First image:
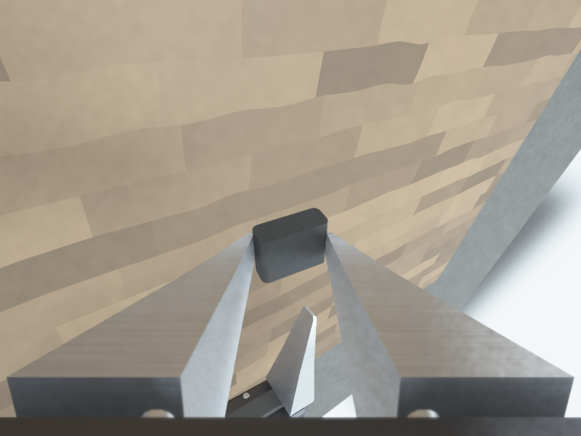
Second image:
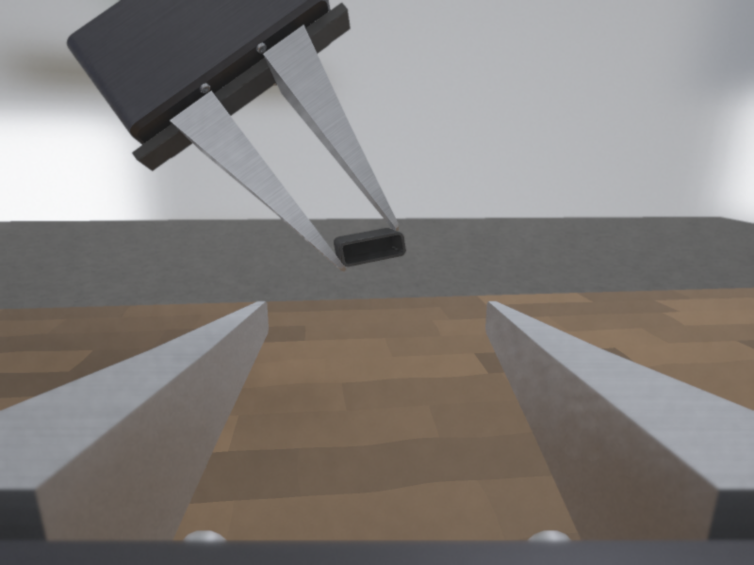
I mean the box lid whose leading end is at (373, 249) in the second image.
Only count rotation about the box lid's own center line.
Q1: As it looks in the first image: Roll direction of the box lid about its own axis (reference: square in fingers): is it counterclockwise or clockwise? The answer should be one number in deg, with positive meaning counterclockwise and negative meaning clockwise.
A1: 26.1
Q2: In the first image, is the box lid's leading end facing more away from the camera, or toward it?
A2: Away
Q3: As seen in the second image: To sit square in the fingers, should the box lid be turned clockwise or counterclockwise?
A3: Counterclockwise
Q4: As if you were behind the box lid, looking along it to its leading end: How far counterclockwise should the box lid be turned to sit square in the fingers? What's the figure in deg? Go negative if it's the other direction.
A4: -26.1
